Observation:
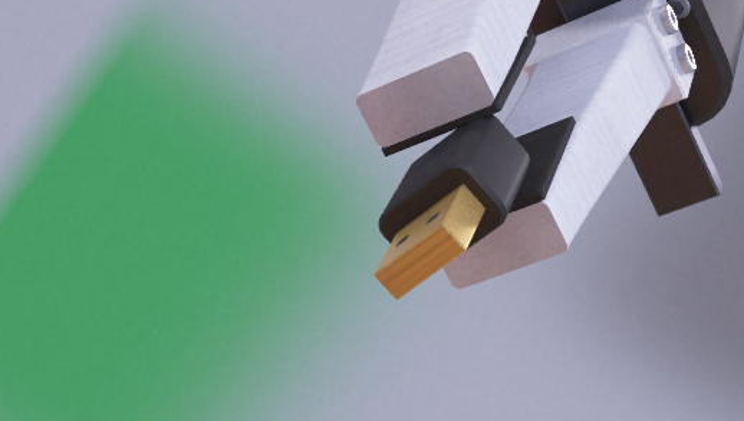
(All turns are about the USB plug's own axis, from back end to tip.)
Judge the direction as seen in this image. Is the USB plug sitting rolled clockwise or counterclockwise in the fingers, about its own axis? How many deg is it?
15 degrees counterclockwise

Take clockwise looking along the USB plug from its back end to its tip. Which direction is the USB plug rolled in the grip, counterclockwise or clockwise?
Clockwise
